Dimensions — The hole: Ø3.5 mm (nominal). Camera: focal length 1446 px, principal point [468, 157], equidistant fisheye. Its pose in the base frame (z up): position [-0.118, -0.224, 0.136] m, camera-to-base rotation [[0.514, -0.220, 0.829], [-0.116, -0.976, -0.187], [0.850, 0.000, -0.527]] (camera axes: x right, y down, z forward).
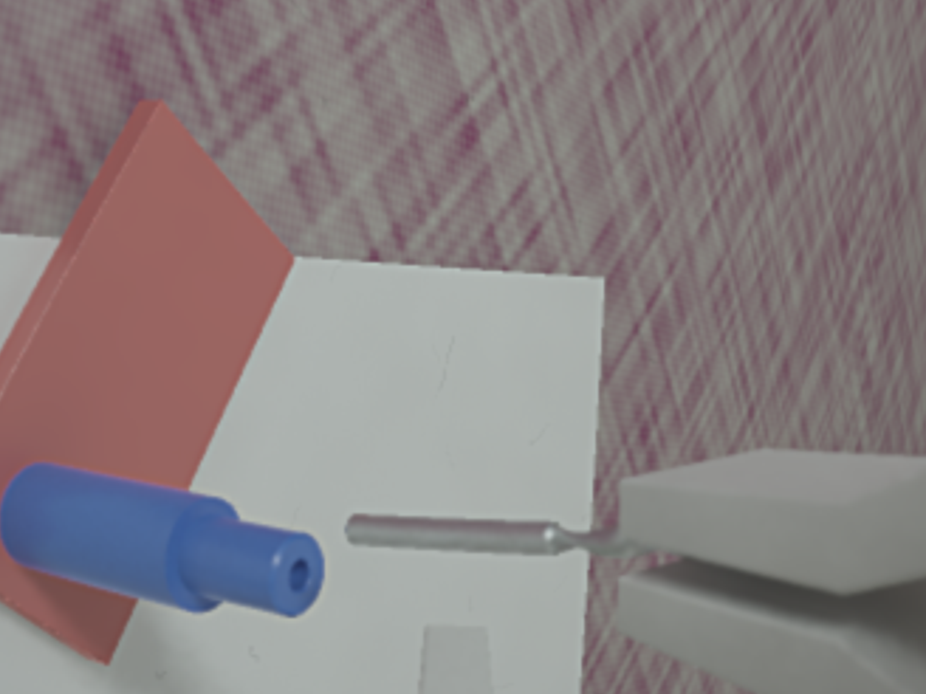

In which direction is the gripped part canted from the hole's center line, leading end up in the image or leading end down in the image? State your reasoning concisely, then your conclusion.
Leading end at [352, 529]
20 mm back along its center line: [539, 538]
If it were straight, that would be at [540, 560]
The difference has a component of 21.8 px up in the image
At about 11.51 px/mm, that's 21.8 / 11.51 = 1.9 mm
Its rear end leans asin(1.9 / 20) = 5° that way, so its leading end points down in the image
=> Down

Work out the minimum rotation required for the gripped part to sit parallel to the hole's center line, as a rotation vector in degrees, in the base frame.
[6, -1, 0]

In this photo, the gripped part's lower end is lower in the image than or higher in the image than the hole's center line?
Higher

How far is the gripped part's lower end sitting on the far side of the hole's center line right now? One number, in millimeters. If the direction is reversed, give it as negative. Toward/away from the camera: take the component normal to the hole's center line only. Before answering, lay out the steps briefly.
Leading end at [352, 529], hole at [300, 575]
Gap along the axis ≈ 12.3 mm
Pushed straight in, it lands at [251, 510]
Its miss has a component of 60.4 px closer to the camera
Scale that way ≈ 6.11 px/mm
Offset = 60.4 / 6.11 = 9.9 mm
=> -9.9

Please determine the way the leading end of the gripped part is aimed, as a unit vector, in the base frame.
[-0.02, -0.10, -0.99]

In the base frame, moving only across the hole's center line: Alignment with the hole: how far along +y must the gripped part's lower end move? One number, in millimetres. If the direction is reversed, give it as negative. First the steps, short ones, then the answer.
Move down in the image ≈ 5.5 mm, along [-0.53, -0.85, 0.00]
Move farther from the camera ≈ 9.9 mm, along [0.85, -0.53, 0.00]
y: 5.5 × -0.85 + 9.9 × -0.53 = -9.9 mm
=> -9.9
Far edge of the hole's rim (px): [310, 577]
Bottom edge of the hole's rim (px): [297, 592]
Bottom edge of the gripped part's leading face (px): [350, 545]
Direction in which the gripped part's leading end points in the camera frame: [-0.84, 0.10, 0.53]
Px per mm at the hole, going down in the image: 9.5
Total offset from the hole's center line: 11.3 mm
